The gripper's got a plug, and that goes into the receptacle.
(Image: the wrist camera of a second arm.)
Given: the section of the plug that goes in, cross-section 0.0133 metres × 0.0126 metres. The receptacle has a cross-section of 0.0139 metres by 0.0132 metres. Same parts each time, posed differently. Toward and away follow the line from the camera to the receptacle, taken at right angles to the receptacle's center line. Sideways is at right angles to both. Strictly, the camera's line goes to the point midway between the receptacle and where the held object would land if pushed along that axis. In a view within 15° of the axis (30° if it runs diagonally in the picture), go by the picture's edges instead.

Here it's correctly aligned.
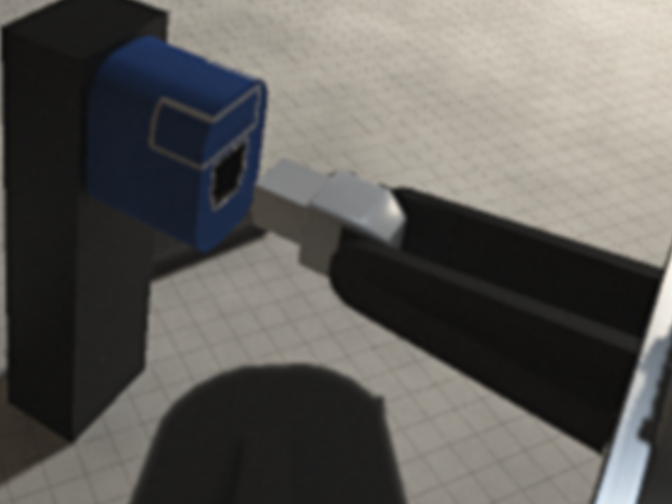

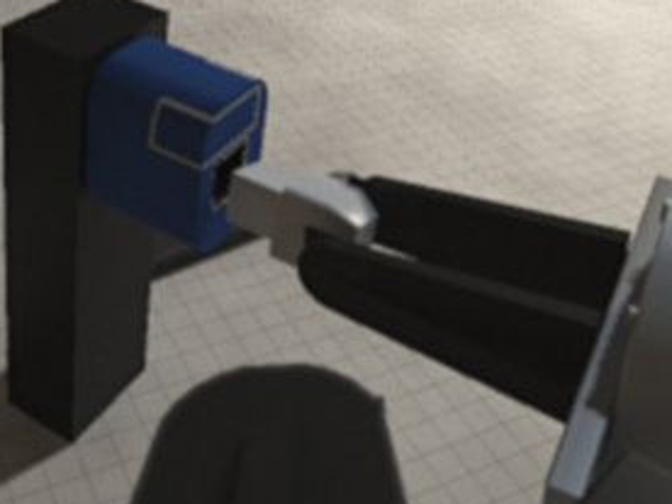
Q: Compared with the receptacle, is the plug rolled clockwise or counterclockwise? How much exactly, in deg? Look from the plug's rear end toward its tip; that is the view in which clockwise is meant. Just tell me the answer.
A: 15° clockwise

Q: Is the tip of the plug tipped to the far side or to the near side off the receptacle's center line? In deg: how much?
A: 3° to the far side

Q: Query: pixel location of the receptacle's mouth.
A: (228, 175)

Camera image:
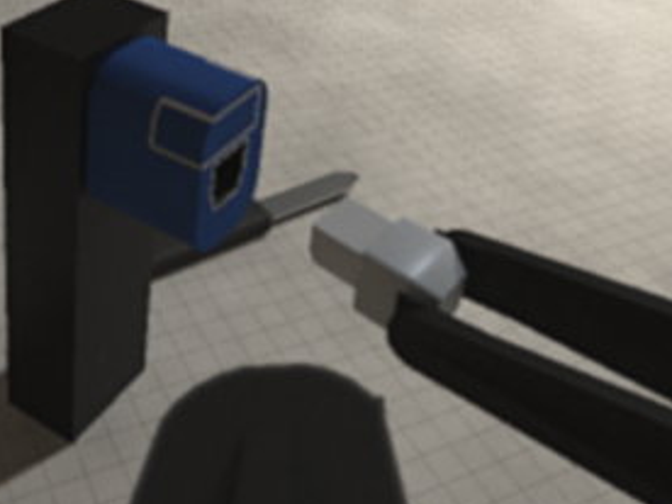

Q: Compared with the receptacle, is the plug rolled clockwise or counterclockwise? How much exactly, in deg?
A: 4° counterclockwise

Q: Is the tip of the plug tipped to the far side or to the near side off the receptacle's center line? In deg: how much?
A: 7° to the far side

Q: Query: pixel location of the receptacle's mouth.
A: (228, 175)

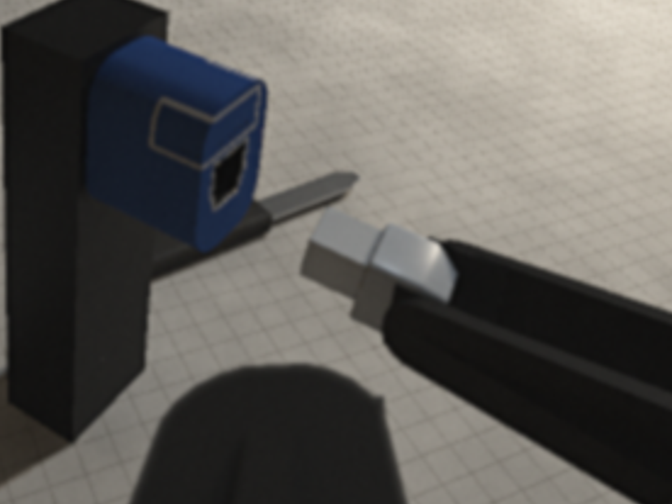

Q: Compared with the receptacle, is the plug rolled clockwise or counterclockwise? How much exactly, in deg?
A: 0°

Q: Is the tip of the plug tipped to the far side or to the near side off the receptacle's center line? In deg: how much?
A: 11° to the near side

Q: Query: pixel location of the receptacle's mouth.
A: (228, 175)
